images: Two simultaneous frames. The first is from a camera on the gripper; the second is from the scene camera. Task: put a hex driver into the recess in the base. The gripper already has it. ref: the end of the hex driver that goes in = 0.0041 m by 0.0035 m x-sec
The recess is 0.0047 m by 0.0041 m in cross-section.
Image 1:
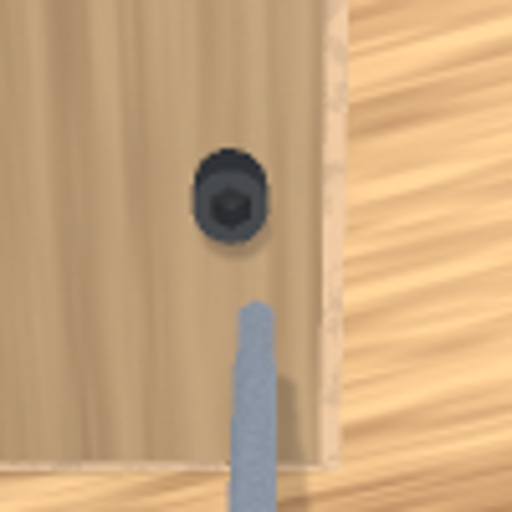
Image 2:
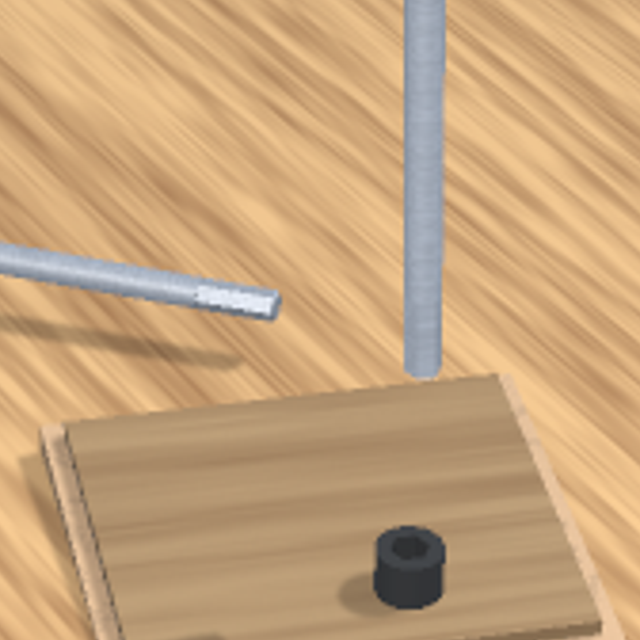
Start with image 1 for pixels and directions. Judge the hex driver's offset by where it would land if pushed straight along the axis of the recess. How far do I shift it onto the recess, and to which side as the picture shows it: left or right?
3 mm to the left

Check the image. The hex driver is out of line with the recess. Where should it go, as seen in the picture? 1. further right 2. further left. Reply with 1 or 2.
2

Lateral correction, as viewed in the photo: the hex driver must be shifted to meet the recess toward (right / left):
Left
